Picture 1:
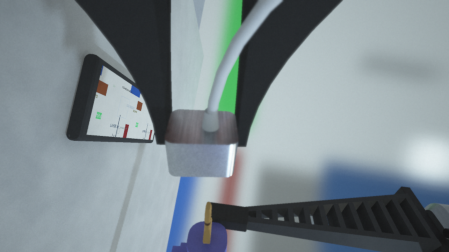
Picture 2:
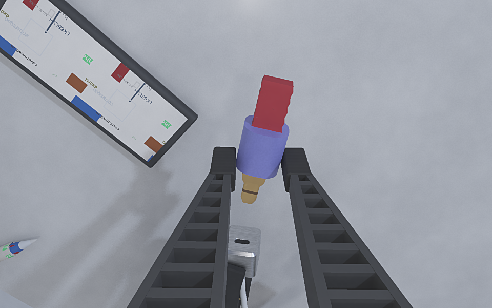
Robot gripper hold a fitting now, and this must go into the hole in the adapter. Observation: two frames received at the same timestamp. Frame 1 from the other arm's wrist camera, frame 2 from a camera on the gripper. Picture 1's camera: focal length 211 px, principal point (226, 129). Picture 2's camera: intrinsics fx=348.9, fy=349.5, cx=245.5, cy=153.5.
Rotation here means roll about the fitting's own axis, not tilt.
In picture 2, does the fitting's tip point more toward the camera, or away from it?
away
